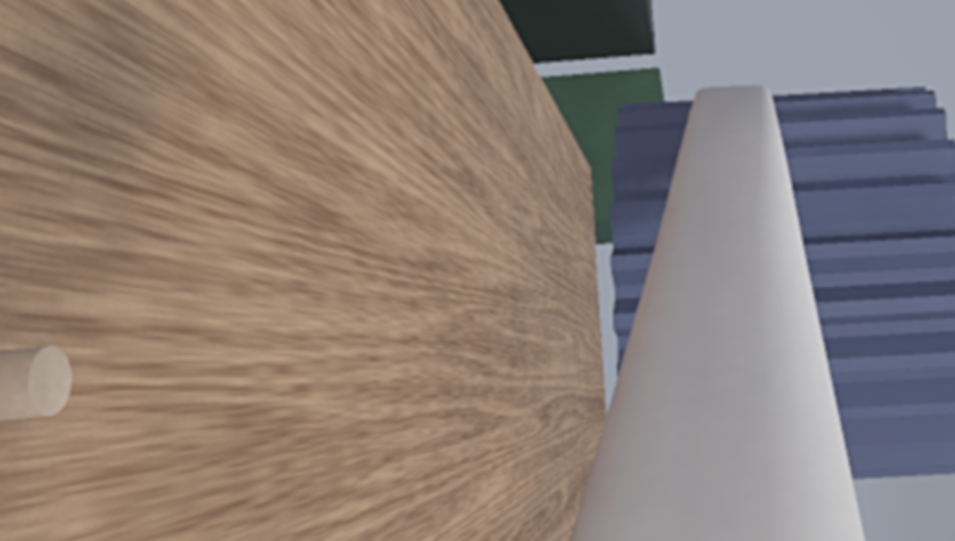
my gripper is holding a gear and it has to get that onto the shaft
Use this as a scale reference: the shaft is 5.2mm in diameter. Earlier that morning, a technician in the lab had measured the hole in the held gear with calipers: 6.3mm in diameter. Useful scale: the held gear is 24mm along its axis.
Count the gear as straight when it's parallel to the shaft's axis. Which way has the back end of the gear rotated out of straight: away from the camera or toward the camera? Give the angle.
Toward the camera, 2.5°
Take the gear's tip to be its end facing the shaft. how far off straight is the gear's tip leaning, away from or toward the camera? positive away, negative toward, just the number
+2.5°
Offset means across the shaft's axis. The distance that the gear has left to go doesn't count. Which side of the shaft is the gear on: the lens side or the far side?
the far side
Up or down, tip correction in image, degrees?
Down 1.9°
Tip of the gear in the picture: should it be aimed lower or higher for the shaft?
lower
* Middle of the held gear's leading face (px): (635, 292)
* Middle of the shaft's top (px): (50, 380)
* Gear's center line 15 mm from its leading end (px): (824, 282)
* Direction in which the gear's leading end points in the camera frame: [-1.00, 0.06, 0.01]
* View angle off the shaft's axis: 58.3°
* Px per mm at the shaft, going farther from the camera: 8.5
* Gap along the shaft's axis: 44 mm
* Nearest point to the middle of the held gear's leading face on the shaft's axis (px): (635, 328)
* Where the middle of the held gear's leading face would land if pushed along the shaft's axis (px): (74, 342)
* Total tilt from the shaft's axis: 3.1°
